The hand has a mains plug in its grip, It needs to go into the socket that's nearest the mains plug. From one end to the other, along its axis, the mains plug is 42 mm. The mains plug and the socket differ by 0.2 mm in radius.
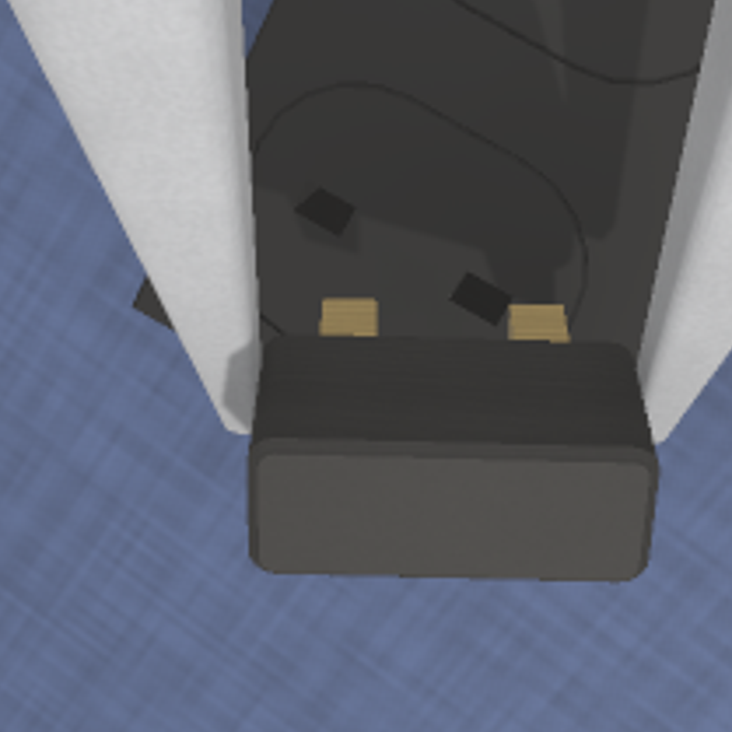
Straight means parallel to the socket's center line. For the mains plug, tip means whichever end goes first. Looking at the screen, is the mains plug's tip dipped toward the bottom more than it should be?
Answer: No
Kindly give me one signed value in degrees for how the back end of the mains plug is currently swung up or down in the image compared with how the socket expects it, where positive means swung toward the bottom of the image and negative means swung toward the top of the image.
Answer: +10°
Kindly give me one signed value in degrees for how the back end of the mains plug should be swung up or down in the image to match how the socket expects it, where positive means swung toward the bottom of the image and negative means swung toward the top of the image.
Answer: -10°
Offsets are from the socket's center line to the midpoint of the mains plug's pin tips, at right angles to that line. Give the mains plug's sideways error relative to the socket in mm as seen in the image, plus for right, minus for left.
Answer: +6.3 mm
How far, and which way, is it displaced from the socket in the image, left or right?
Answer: 6.3 mm right
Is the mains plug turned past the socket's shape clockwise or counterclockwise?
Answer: counterclockwise
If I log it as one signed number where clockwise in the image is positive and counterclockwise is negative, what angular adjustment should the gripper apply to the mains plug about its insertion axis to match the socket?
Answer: 24°
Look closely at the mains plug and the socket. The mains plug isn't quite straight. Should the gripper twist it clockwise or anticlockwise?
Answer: clockwise
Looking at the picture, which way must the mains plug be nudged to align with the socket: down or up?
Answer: Up
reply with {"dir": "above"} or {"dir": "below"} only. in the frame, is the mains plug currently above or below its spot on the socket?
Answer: {"dir": "below"}
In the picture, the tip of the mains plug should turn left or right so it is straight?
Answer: right
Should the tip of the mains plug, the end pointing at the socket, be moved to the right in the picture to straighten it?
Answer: Yes
